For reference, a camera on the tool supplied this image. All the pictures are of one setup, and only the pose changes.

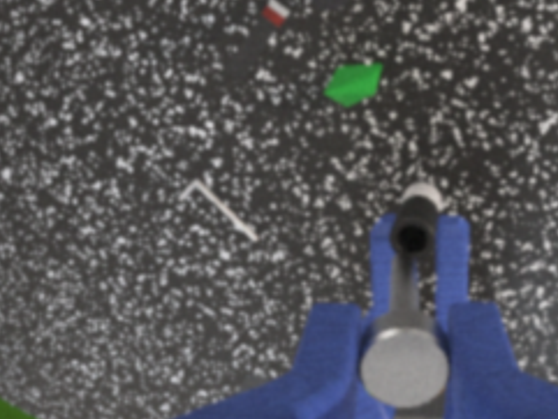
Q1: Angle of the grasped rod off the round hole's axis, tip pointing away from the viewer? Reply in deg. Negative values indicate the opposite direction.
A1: 3
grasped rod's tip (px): (403, 263)
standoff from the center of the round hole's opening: 0.1 cm

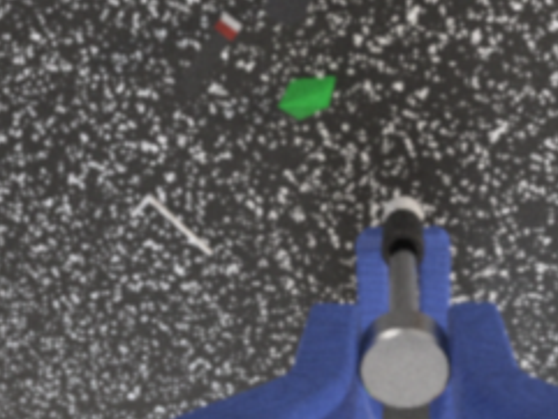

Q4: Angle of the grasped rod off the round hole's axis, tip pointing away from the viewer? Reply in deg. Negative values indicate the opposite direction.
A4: 0
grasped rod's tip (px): (403, 262)
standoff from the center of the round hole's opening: 0.4 cm

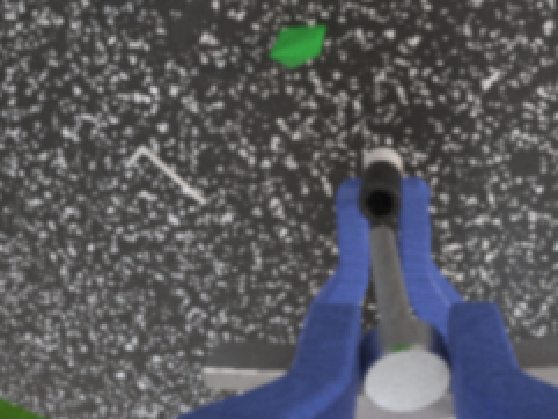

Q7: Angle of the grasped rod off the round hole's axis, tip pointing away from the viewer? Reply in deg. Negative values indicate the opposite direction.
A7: -5
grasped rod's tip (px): (381, 237)
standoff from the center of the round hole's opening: 0.8 cm

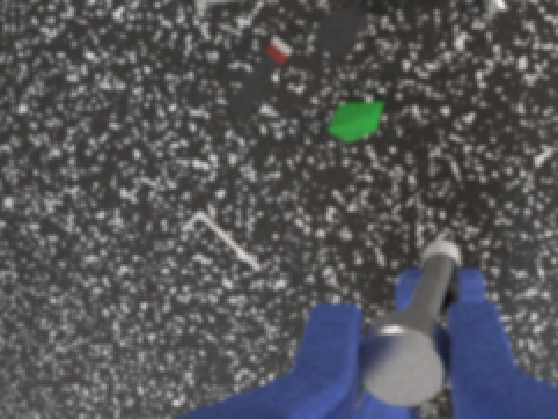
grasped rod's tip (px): (440, 264)
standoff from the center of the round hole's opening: 0.9 cm

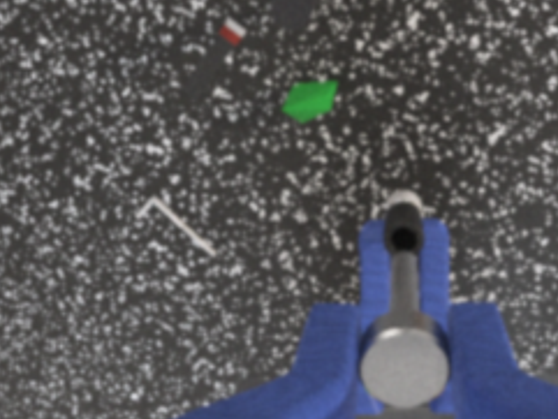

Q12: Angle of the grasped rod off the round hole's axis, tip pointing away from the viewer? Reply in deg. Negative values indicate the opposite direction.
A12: 0
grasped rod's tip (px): (403, 263)
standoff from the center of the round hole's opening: 1.2 cm

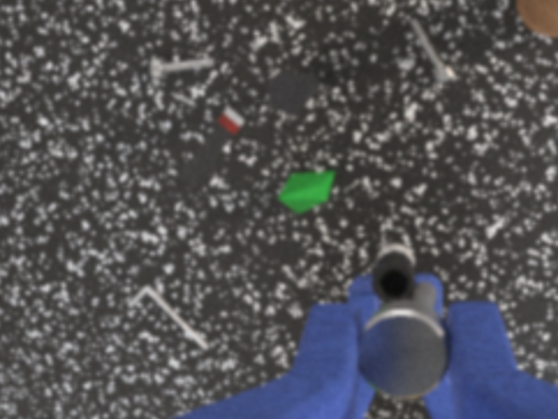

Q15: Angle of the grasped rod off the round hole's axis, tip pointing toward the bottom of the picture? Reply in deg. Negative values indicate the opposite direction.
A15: 1
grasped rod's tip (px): (424, 293)

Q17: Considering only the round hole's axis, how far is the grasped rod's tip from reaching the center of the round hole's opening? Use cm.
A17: Unclear from nearly end-on: probably 0.1 to 1.3 cm. A side view would settle it.

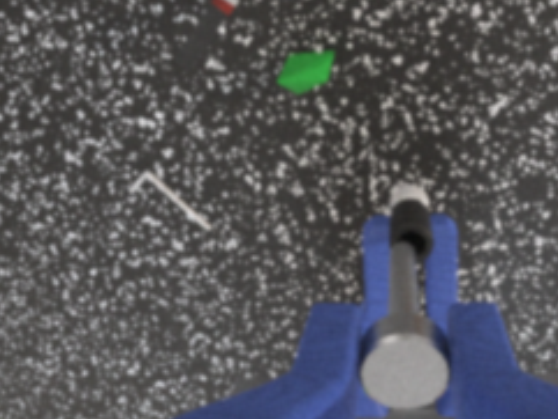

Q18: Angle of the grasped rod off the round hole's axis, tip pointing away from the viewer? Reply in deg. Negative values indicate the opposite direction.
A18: 0
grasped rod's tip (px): (402, 254)
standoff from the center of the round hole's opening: 0.4 cm

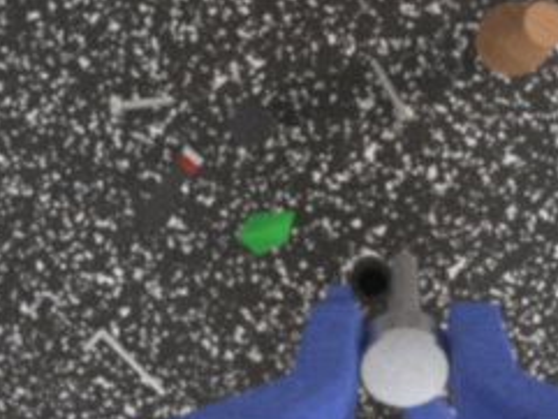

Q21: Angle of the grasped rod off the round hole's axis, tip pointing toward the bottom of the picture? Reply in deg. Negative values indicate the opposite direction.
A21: -17
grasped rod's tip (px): (403, 263)

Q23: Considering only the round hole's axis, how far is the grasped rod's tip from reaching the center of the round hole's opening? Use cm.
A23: Unclear from nearly end-on: probably 0 to 1 cm. A side view would settle it.
